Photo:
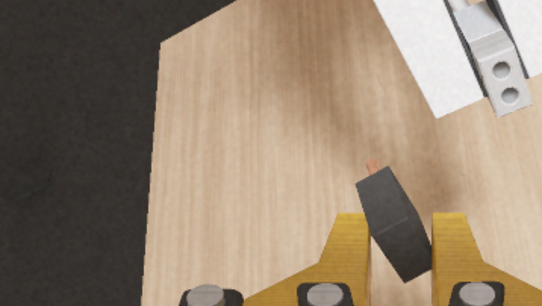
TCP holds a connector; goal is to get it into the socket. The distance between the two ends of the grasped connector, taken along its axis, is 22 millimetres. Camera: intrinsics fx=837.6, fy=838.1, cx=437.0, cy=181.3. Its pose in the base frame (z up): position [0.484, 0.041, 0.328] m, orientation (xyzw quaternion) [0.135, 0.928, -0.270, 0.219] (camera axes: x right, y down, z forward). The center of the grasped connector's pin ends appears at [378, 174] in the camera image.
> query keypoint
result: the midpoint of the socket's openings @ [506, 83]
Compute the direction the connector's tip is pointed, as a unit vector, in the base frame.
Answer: [0.29, -0.92, -0.26]
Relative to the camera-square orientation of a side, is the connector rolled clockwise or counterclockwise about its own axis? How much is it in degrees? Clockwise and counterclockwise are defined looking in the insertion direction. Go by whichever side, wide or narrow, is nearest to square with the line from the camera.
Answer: 11° counterclockwise
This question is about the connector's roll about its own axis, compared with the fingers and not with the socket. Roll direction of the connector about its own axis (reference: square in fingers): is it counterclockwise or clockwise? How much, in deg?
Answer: 26° counterclockwise
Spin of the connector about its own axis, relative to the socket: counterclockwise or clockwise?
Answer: counterclockwise
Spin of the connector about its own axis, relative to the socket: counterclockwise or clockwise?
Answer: counterclockwise
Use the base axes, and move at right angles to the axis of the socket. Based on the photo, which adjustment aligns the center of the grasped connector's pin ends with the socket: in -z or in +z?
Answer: -z
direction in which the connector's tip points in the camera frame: [-0.25, -0.53, 0.81]
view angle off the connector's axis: 34°
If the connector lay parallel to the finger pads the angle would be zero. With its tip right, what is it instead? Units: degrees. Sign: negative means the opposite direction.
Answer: -12
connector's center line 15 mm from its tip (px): [396, 225]
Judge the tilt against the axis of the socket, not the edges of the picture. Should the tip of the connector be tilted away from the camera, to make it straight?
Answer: Yes
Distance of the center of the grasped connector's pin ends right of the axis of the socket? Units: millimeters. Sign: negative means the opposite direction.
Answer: -26
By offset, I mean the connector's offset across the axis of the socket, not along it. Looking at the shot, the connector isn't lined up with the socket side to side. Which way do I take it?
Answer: Right
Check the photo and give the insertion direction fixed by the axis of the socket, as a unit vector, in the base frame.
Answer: [0.24, -0.91, -0.34]
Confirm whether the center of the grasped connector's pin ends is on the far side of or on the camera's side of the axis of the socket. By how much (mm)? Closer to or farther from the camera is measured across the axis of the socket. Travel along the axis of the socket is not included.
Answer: 6 mm to the far side
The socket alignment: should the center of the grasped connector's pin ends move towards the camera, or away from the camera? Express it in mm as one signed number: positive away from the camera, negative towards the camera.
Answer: -6
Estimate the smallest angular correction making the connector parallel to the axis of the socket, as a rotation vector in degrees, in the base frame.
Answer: [4, 2, -3]
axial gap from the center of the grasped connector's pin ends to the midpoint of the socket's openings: 3 mm
